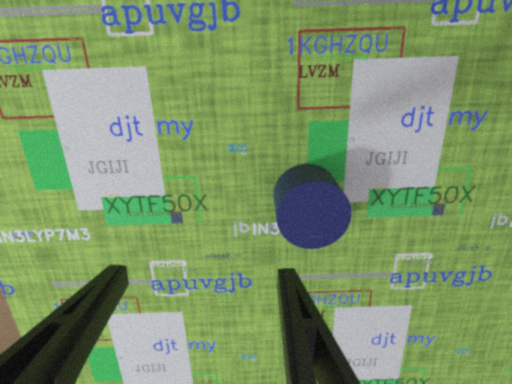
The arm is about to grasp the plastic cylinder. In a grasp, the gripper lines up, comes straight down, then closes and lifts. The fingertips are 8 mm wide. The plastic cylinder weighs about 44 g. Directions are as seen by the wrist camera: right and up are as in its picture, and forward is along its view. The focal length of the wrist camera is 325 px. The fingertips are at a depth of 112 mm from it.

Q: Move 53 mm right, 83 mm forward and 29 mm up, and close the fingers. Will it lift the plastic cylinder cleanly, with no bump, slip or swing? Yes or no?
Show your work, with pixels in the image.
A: Open fingertips: (271, 190) and (356, 192)
Their height above the table: 20 mm
Way in: clear.
The fingers overlap it by 14 mm from their tips.
Width at the pads: 40 mm
Once gripped, the pads press on it about 20° from head-on.
Weight: about 44 g
Center of mass: (309, 204), 11 mm horizontally from the middle of where it's gripped
The pads can hold that.
Answer: Yes

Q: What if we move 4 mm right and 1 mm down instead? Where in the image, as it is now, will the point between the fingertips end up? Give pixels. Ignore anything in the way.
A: (214, 278)

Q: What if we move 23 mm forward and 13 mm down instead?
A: (210, 292)

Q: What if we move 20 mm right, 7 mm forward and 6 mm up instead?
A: (260, 253)

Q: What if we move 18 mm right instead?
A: (254, 275)

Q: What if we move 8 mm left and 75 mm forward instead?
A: (209, 242)

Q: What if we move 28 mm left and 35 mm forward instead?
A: (152, 256)

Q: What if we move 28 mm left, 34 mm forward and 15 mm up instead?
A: (153, 221)

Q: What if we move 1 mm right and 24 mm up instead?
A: (206, 206)
